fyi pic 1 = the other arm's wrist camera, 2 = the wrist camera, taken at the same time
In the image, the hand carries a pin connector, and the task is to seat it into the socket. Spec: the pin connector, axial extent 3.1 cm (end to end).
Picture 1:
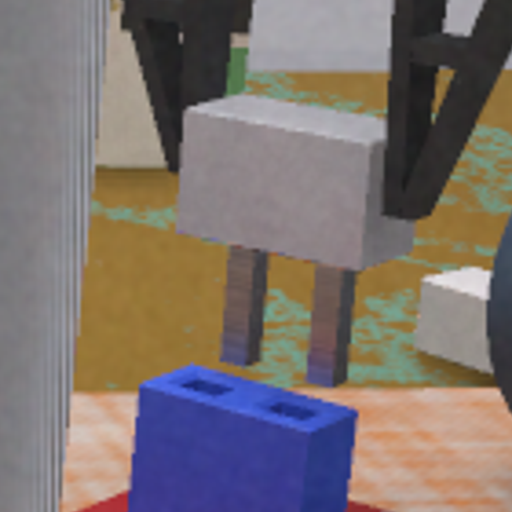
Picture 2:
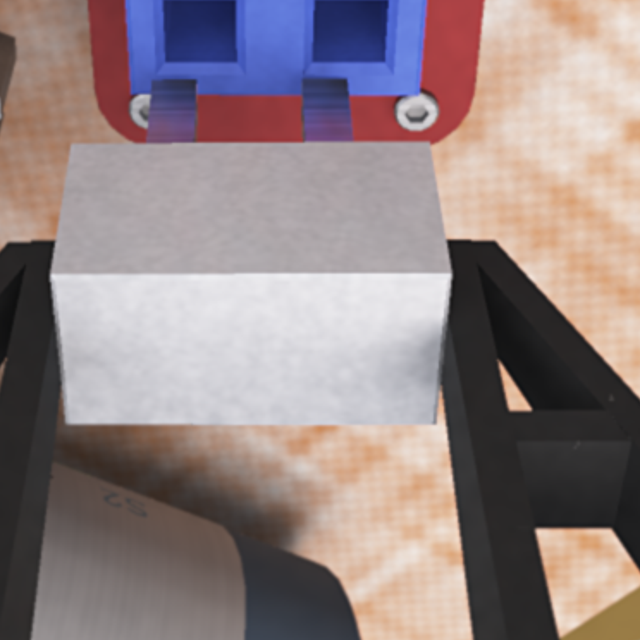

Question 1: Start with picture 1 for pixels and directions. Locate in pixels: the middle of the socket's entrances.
(248, 395)

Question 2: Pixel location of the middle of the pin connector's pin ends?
(282, 371)

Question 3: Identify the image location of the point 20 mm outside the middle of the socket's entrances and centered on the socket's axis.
(266, 233)

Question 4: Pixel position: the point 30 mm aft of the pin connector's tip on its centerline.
(303, 127)

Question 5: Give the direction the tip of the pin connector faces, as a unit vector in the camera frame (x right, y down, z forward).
[-0.05, 0.95, 0.31]

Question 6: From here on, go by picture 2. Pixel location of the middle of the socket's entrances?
(274, 35)

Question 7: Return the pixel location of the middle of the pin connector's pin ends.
(249, 98)

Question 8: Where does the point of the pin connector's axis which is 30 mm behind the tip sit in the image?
(249, 342)

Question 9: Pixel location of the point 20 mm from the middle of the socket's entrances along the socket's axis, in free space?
(272, 183)

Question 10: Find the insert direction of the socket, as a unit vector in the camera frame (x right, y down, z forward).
[0.06, -0.63, 0.77]

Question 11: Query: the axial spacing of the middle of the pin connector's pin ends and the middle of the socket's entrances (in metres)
0.0026 m

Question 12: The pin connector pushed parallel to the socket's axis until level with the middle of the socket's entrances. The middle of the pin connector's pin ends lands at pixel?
(250, 80)

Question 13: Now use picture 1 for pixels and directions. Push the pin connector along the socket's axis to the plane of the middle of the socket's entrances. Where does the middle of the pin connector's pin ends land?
(280, 391)

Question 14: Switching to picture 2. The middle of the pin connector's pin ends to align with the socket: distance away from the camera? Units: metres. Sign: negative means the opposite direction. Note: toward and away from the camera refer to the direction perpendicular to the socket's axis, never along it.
-0.0043

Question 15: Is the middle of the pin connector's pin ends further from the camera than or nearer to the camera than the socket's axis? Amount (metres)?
further, 0.0043 m

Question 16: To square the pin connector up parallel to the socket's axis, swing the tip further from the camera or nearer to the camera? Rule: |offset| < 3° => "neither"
neither

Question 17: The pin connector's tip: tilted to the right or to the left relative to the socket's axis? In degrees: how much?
left, 1°

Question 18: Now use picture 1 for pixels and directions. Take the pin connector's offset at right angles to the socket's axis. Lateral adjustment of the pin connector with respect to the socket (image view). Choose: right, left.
Left

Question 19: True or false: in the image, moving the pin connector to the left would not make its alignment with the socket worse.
True
